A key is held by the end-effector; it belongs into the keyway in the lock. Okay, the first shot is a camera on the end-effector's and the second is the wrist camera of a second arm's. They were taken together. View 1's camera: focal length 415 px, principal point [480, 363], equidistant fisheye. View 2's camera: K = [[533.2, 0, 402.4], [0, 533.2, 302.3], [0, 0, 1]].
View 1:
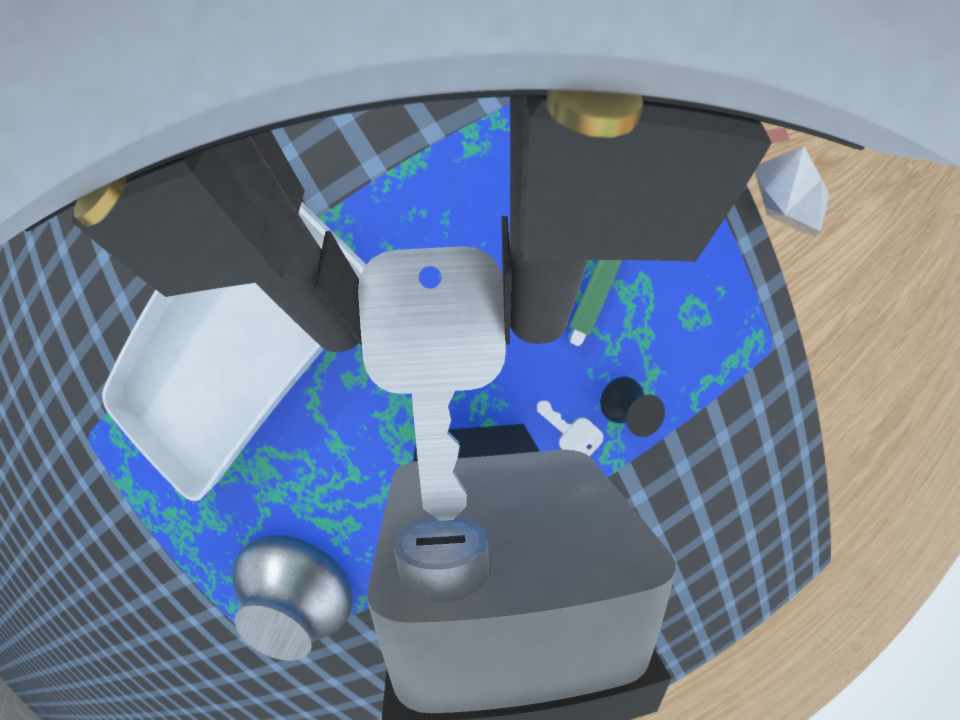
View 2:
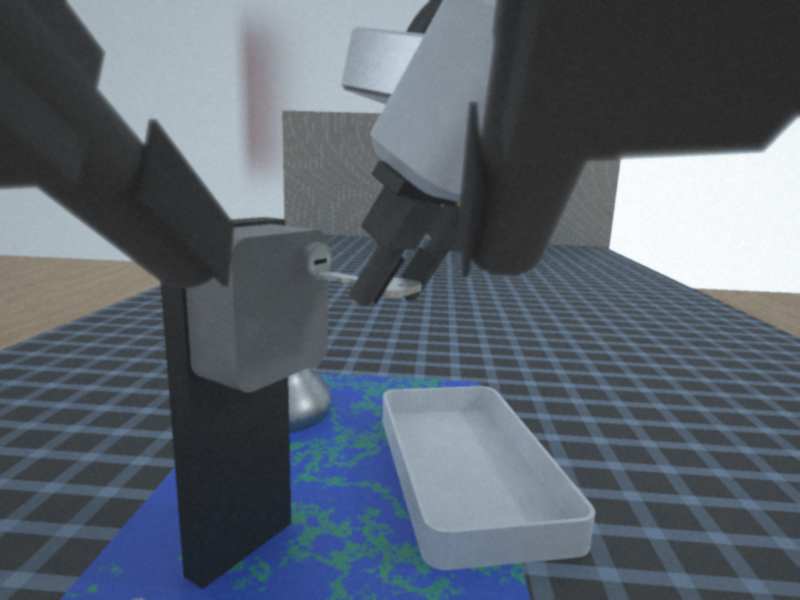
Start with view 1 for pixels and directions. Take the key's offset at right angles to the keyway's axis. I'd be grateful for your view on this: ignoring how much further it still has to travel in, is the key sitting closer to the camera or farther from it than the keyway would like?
farther

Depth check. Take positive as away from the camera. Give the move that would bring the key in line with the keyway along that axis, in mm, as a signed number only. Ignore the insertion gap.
-6.0

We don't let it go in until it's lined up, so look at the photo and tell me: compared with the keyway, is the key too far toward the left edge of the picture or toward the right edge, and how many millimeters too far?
Toward the right edge, 1.6 mm

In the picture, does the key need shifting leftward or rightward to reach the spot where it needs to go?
It needs shifting leftward.

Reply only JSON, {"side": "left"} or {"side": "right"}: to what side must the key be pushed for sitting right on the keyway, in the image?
{"side": "left"}

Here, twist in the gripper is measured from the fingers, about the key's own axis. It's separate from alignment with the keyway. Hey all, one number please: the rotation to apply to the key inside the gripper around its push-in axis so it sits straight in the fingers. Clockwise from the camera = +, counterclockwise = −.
7°

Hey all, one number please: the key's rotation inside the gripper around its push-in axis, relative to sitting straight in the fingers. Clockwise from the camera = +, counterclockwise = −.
-7°
